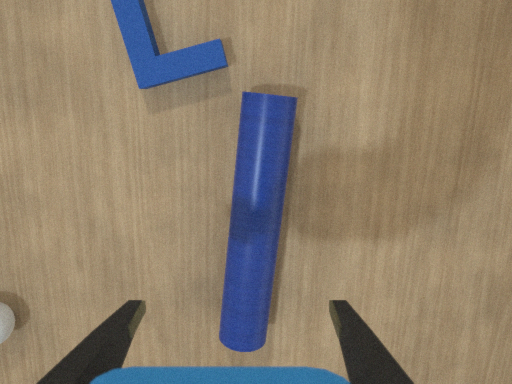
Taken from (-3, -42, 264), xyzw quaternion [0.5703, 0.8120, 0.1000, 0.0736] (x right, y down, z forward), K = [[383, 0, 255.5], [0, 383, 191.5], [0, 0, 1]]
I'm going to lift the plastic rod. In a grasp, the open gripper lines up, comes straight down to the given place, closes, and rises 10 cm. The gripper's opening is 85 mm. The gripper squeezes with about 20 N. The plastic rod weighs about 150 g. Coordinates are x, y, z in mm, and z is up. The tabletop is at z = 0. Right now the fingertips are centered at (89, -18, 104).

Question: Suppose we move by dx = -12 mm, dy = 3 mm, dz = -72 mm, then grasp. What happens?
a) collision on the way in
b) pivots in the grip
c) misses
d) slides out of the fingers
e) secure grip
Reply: d

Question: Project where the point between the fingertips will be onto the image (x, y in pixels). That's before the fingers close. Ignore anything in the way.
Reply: (253, 230)
